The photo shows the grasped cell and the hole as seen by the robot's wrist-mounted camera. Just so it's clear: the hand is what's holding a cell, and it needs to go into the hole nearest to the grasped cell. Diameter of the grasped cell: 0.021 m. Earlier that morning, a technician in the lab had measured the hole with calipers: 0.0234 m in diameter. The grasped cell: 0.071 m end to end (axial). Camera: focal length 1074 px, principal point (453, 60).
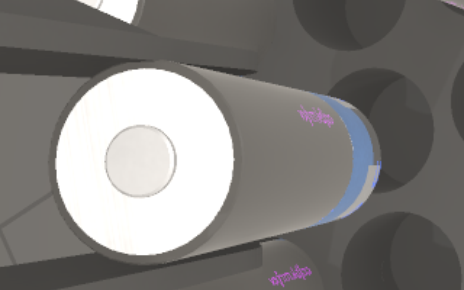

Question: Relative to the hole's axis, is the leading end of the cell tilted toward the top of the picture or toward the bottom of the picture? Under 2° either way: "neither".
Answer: neither
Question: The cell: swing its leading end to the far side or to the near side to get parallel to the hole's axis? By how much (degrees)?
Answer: 9° to the near side
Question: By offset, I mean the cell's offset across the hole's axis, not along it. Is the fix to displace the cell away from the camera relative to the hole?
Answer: No
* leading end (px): (319, 159)
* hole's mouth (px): (374, 130)
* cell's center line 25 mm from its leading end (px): (274, 159)
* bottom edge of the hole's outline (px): (375, 193)
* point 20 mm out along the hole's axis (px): (331, 130)
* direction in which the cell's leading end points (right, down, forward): [0.13, 0.09, 0.99]
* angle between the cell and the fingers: 15°
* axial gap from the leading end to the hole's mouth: 22 mm
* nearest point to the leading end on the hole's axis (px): (326, 130)
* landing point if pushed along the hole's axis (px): (367, 155)
